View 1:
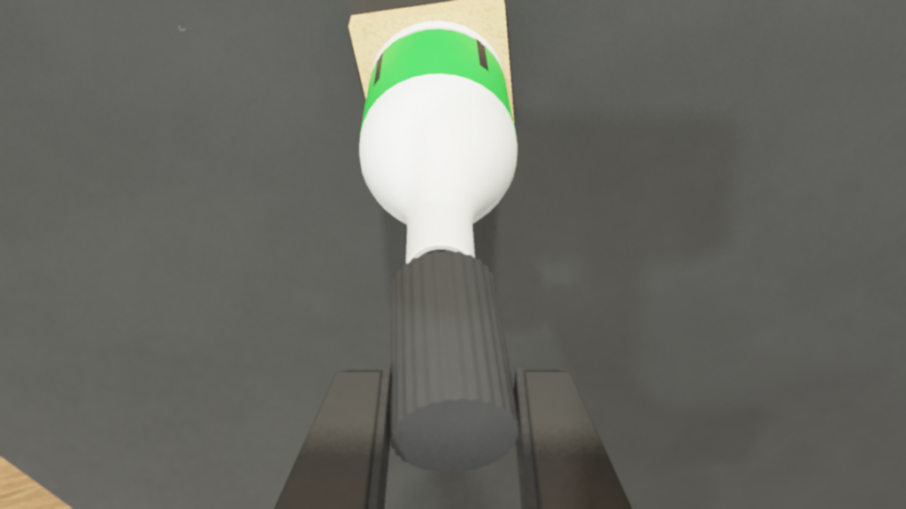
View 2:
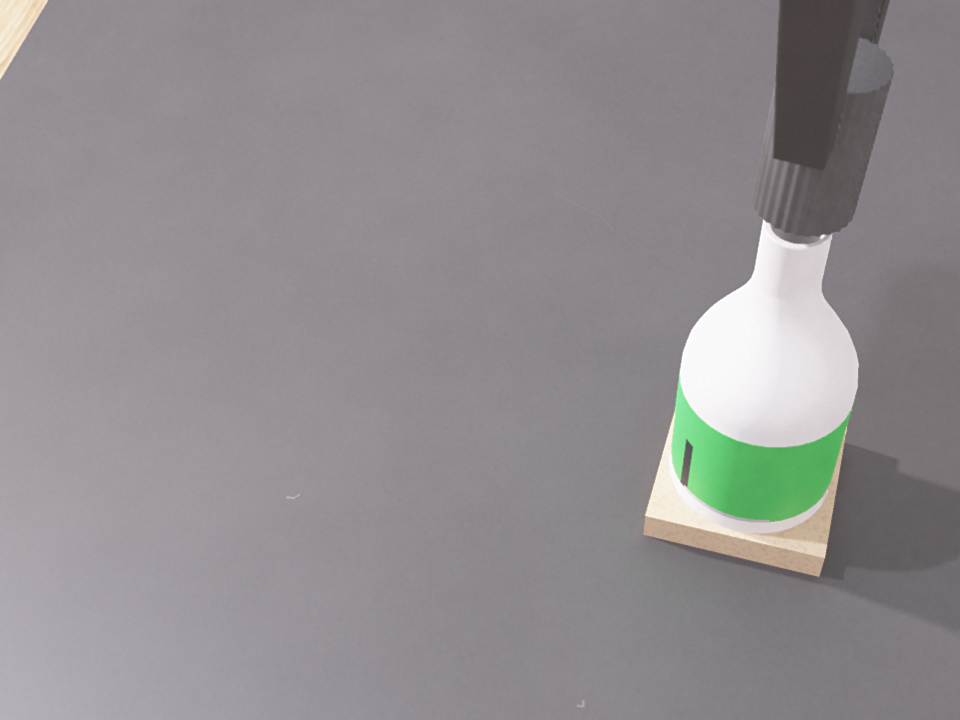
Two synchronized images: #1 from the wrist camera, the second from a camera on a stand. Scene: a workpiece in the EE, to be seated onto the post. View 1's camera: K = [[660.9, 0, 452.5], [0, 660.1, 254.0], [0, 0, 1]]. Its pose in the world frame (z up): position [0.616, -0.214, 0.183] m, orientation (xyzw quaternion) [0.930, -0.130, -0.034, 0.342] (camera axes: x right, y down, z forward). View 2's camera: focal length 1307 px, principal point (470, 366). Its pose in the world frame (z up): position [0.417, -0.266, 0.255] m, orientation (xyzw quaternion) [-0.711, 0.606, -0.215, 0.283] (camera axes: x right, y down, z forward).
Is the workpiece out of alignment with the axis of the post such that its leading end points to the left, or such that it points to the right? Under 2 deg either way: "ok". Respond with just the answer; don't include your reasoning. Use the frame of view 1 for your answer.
left
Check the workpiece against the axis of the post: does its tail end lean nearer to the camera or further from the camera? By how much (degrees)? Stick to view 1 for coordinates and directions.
further, 1 deg
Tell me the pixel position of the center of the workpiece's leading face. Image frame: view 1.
(443, 289)
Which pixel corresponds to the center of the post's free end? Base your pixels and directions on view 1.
(440, 271)
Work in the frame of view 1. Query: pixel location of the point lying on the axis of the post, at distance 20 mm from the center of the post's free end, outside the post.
(442, 358)
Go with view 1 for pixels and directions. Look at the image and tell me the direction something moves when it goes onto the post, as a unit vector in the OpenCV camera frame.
[-0.03, -0.64, 0.76]
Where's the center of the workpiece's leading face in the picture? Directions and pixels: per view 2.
(803, 203)
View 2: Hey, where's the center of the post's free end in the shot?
(798, 225)
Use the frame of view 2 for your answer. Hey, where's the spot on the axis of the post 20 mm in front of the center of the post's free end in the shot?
(816, 135)
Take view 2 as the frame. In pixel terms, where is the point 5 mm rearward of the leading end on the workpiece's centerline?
(808, 181)
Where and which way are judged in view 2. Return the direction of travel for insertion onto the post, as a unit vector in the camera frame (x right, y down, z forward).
[0.04, 0.66, 0.75]
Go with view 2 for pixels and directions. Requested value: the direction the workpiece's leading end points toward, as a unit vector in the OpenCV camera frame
[0.00, 0.69, 0.73]
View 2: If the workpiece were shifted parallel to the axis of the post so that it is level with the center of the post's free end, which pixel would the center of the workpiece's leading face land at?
(798, 224)
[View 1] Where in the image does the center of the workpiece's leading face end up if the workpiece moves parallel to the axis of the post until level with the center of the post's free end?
(442, 271)
